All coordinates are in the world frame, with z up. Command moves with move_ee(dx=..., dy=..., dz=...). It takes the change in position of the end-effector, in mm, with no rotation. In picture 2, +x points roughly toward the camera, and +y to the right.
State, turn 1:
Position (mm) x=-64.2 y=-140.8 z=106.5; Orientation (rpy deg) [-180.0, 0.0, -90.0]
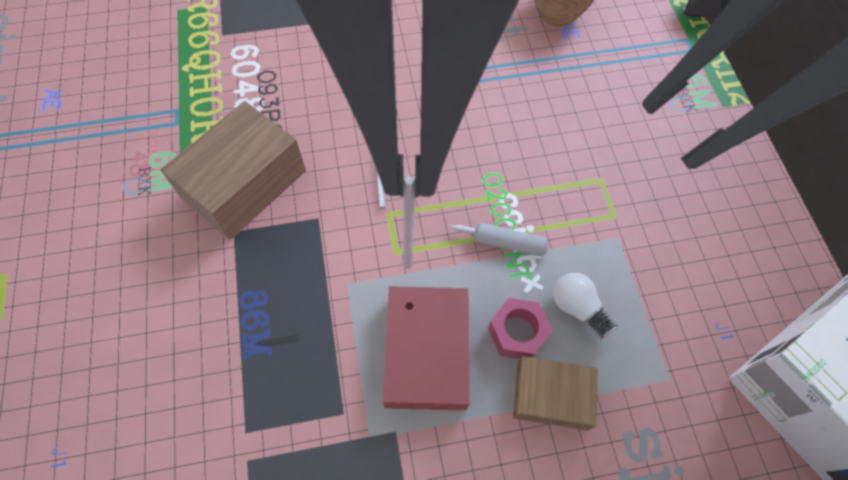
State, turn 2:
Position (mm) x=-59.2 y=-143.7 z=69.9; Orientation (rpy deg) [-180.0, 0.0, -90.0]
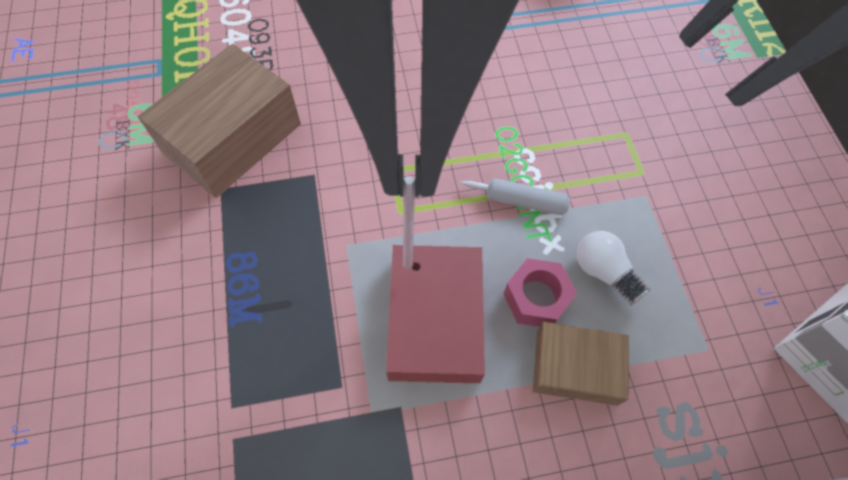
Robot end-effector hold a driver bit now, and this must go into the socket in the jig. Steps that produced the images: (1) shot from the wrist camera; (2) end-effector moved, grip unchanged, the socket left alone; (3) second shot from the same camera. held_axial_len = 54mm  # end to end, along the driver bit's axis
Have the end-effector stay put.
move_ee(dx=0.0, dy=0.0, dz=0.0)
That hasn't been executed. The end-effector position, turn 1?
x=-64.2 y=-140.8 z=106.5
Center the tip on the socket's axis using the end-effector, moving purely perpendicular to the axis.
move_ee(dx=-3.5, dy=3.3, dz=0.0)
